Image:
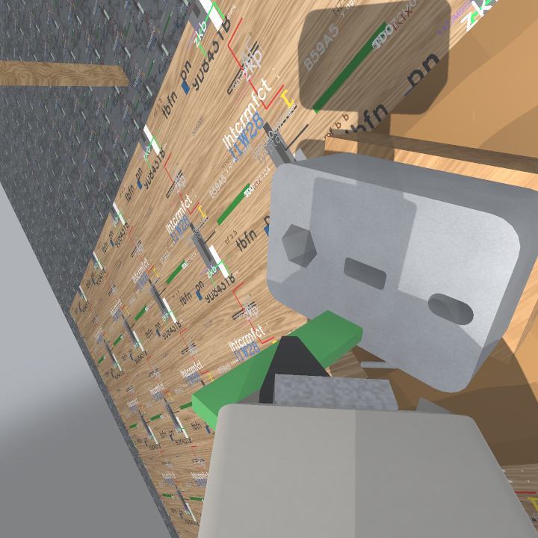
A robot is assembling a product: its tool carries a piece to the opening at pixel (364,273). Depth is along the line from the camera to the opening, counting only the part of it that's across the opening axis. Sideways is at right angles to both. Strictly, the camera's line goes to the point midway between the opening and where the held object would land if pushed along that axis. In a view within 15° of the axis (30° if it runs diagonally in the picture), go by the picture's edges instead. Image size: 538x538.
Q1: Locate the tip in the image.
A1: [343, 325]

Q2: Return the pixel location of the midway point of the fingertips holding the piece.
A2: [287, 357]

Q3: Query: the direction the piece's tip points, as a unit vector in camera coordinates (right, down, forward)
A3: [0.70, -0.30, 0.65]

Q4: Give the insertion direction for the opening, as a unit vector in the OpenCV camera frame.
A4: [0.70, -0.30, 0.65]

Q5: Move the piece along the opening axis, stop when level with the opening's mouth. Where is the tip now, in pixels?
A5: [359, 314]

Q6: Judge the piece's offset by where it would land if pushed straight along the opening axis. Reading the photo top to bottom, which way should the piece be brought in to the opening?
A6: Toward the top

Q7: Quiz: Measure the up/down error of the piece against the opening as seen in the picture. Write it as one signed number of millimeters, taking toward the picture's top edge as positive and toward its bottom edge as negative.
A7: -13.8 mm

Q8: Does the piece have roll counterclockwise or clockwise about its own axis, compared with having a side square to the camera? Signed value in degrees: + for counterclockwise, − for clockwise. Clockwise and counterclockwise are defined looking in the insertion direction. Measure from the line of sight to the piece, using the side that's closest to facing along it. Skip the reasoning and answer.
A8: 35

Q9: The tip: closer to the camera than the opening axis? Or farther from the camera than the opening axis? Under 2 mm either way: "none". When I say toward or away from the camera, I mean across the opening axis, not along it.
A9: farther
